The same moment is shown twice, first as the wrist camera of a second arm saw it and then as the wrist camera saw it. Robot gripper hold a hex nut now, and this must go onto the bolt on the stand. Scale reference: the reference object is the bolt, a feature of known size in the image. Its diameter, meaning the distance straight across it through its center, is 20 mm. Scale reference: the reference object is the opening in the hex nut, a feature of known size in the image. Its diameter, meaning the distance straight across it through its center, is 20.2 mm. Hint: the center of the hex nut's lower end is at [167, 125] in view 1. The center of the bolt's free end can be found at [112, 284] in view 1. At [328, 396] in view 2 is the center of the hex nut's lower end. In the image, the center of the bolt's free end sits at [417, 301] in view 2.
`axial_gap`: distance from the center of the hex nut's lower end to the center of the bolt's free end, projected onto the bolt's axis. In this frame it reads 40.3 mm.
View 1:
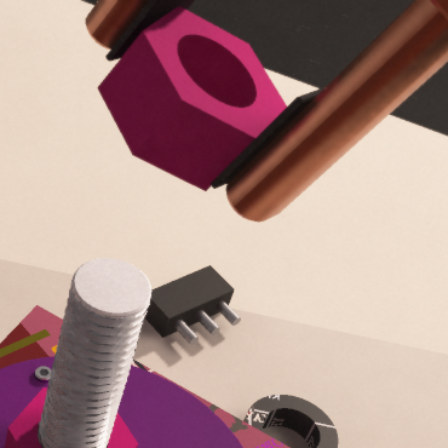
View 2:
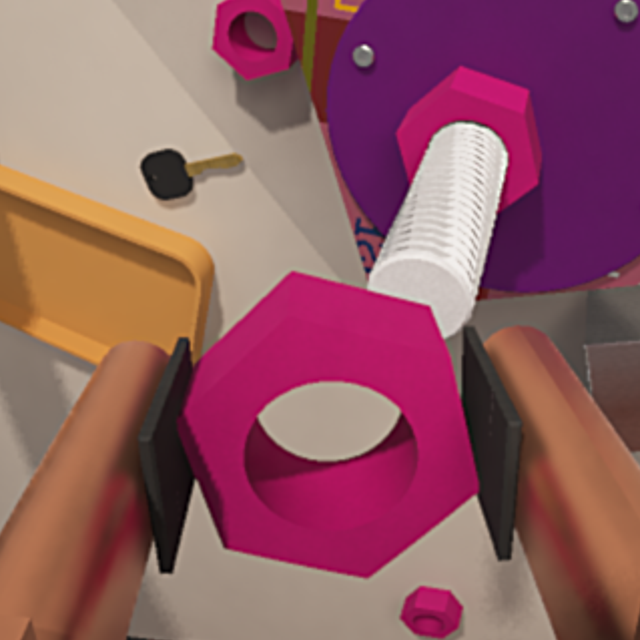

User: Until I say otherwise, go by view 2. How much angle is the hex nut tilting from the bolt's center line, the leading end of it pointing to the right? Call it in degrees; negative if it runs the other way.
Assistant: -12
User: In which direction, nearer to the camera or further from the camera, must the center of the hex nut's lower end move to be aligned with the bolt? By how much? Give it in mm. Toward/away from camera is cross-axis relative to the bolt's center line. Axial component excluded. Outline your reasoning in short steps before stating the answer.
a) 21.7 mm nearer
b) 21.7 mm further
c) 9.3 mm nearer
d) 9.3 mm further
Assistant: View 2: leading end at [328, 396], bolt at [417, 301]
View 1: leading end at [167, 125], bolt at [112, 284]
Let g be the gap along the axis, d the offset away from view 2's camera, and s the offset to the right in view 2
s ≈ -7.3 mm
In view 2 it looks 16.0 mm out along the axis: 0.59 g + 0.8 d + 0.03 s = 16.0
In view 1 it looks 36.7 mm out along the axis: 0.71 g - 0.44 d - 0.56 s = 36.7
Solving: g = 40.1 mm, d = -9.3 mm
So: d
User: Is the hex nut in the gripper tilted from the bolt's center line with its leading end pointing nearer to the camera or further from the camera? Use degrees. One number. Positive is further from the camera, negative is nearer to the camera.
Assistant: +21
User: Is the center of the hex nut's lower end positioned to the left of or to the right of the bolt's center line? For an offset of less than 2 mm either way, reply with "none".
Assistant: left
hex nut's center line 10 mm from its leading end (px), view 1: [196, 93]
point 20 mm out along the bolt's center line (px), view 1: [127, 224]
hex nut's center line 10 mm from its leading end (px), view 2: [329, 431]
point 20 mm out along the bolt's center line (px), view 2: [392, 371]
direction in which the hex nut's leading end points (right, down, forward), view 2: [-0.01, -0.24, 0.97]
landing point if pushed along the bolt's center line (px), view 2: [395, 245]
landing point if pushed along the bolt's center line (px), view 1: [132, 255]
